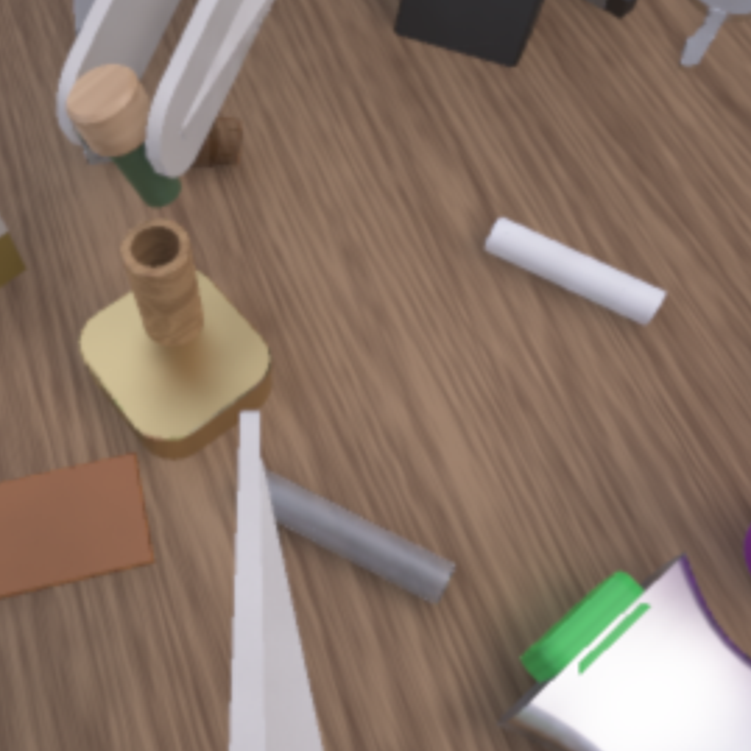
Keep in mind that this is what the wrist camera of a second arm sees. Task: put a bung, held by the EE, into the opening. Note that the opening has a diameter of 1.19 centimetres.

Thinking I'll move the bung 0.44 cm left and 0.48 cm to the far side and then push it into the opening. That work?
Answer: Not yet. That move goes the wrong way. Swing the bung's upper end 15° right and 6° to the near side, pivoting on its bottom. Shift the bung 0.44 cm left and 0.48 cm to the near side. Then slide it straight in.
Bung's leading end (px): [162, 191]
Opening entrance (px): [155, 246]
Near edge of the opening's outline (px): [159, 266]
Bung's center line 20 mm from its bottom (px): [121, 127]
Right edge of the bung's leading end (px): [181, 182]
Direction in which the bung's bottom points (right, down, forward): [0.31, 0.46, 0.83]
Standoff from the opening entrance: 1.30 cm
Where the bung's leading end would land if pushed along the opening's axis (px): [169, 226]
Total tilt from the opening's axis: 16°
